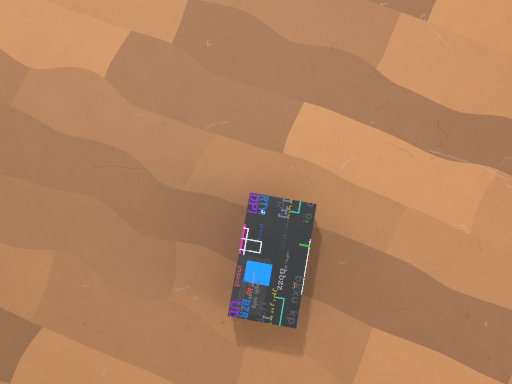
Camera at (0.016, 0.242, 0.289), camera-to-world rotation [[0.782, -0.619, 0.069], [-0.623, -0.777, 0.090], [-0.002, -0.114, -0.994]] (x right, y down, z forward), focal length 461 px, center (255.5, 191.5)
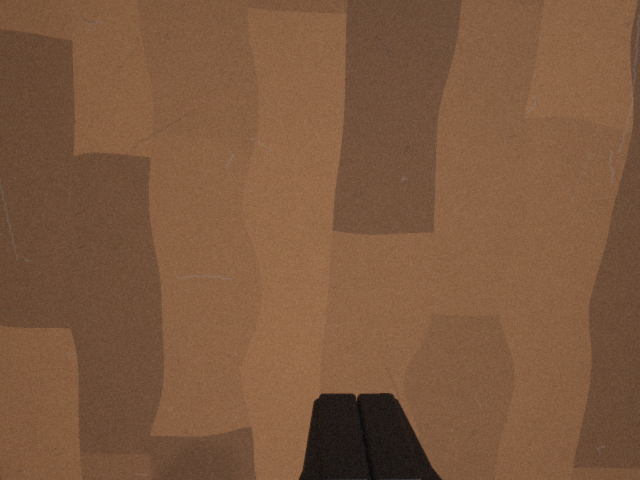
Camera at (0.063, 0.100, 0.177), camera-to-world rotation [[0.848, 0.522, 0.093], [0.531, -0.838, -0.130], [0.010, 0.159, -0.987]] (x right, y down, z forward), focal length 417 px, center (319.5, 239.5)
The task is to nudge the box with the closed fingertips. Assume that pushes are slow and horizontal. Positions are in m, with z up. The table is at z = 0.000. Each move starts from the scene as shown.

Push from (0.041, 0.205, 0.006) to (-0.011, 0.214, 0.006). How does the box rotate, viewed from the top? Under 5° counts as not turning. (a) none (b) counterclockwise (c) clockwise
c

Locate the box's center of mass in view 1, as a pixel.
(271, 258)

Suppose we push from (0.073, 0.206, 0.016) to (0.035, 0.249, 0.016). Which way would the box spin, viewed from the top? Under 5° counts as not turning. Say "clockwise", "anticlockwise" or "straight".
anticlockwise

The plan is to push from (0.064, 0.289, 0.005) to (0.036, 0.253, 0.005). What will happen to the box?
It slides along with almost no turn.
